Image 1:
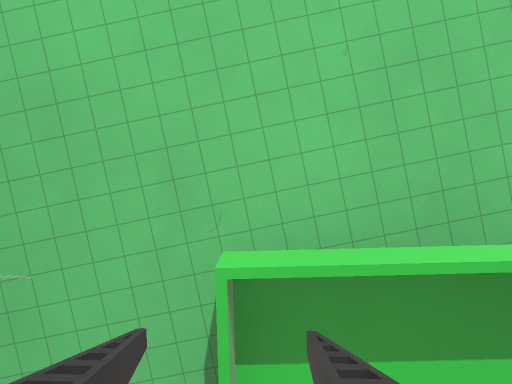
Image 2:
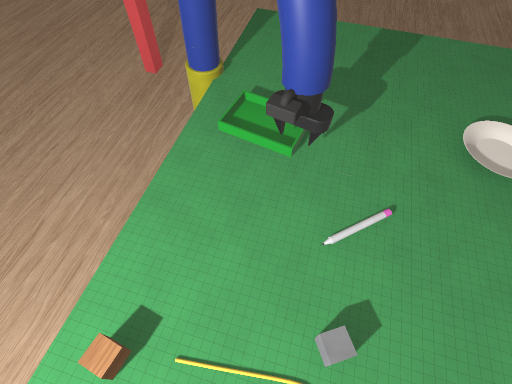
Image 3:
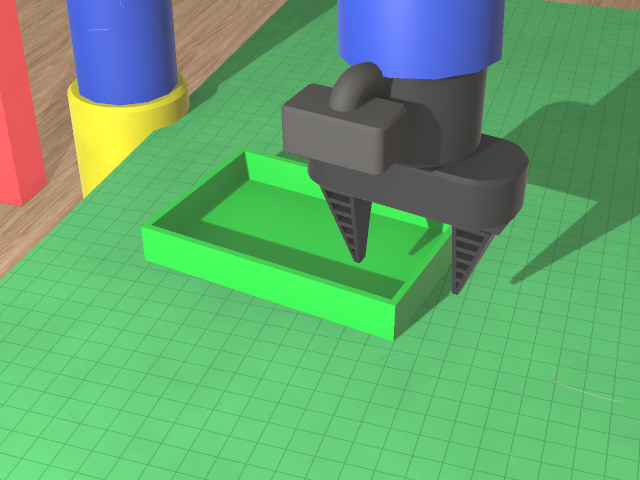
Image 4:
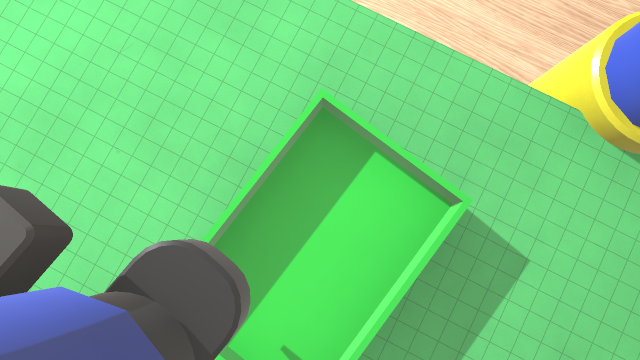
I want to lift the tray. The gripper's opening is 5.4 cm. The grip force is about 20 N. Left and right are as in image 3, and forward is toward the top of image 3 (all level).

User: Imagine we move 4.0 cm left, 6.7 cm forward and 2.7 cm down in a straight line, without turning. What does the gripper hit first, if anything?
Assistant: The tray
